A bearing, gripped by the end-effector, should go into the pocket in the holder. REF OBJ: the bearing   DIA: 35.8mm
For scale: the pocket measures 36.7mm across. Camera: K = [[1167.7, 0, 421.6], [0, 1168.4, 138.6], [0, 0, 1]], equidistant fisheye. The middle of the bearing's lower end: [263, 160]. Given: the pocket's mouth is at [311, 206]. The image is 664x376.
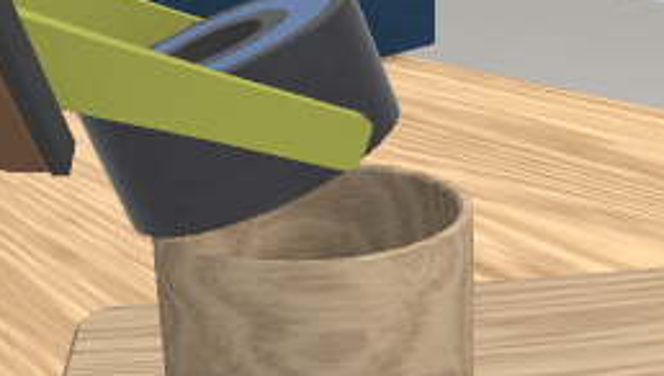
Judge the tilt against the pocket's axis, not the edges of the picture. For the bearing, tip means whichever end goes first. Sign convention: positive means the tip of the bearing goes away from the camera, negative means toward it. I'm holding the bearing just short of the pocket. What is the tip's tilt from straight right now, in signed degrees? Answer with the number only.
3

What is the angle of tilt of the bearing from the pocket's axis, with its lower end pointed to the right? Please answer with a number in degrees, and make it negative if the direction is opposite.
20

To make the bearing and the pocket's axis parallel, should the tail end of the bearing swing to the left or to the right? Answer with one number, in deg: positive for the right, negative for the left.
20

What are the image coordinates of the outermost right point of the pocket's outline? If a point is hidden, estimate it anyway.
[457, 199]

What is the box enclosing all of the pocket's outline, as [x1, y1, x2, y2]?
[165, 164, 459, 259]

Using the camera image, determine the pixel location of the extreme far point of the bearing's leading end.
[261, 118]

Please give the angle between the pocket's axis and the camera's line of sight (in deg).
72°

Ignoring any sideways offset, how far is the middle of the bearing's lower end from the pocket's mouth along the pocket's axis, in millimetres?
6.4 mm

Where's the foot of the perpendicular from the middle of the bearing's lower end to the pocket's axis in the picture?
[309, 156]

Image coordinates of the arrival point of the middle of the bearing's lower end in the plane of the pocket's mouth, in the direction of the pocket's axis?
[265, 210]

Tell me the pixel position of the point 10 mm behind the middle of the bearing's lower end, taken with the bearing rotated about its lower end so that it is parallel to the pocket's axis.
[259, 80]
